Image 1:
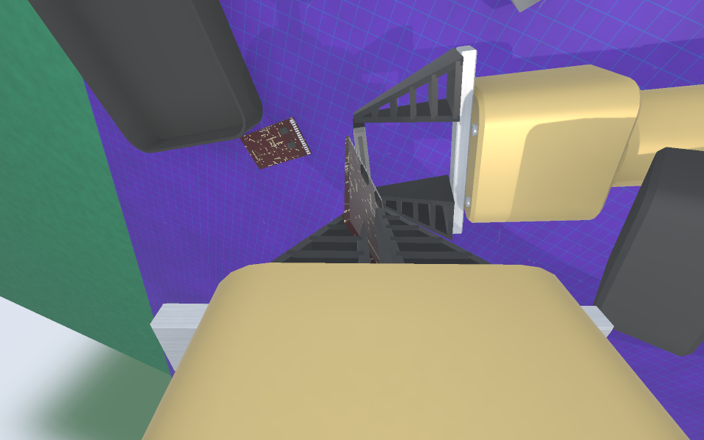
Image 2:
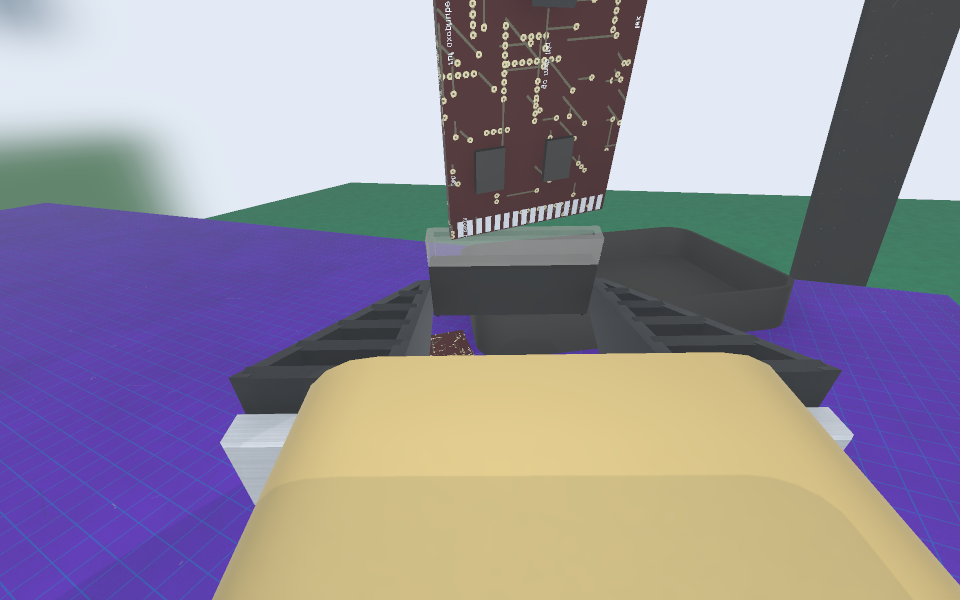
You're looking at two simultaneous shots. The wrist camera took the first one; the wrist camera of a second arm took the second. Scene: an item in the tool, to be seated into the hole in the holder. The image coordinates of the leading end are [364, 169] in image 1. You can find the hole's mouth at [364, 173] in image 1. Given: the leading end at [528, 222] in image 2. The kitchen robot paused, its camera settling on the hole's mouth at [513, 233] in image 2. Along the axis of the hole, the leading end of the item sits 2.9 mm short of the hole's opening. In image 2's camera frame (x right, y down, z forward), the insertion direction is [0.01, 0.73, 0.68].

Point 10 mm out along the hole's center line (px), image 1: [365, 183]
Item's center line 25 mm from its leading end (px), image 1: [367, 197]
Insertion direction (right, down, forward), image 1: [-0.01, -0.56, 0.83]
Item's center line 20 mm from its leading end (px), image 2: [536, 128]
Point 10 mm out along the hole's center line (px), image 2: [516, 192]
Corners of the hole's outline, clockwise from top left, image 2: [434, 231], [593, 229], [595, 234], [433, 236]
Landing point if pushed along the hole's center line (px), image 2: [527, 233]
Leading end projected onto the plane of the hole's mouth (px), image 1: [364, 167]
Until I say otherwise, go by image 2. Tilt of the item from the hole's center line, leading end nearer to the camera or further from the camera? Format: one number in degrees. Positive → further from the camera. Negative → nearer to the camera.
0
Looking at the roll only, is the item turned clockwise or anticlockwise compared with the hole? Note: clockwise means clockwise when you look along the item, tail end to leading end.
Anticlockwise
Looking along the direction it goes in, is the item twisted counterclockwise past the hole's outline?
Yes.
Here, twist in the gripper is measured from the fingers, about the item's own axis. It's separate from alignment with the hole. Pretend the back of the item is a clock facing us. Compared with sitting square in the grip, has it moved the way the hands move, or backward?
It has moved backward, 28°.
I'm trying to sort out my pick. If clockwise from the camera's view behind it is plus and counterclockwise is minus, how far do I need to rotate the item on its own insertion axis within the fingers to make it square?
28°
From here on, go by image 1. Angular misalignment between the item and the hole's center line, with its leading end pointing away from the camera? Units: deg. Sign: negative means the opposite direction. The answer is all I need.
0
